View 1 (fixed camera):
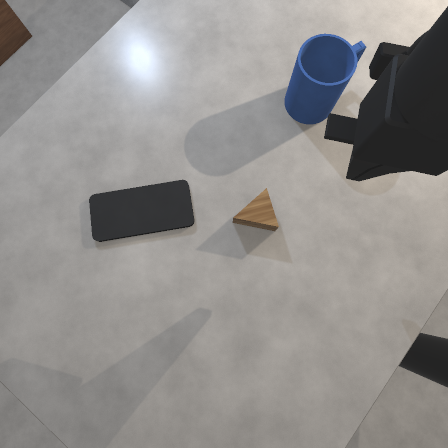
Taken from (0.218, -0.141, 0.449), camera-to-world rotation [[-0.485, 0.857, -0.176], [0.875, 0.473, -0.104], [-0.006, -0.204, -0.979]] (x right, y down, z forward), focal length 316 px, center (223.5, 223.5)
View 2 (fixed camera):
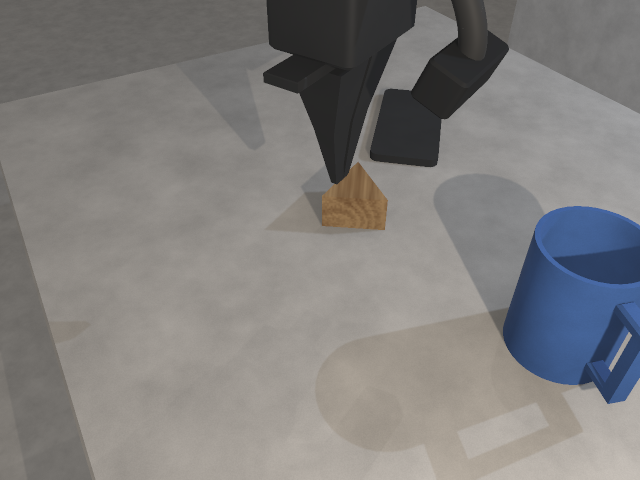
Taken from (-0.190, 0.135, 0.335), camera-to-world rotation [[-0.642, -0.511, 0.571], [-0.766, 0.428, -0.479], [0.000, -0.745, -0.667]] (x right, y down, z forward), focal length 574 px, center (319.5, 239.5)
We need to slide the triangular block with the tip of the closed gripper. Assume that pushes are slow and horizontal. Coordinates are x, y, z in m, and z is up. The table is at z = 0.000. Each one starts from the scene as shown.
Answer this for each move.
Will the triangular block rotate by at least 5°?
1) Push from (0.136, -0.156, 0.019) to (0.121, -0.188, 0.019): Yes.
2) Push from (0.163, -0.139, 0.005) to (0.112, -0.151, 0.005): No.
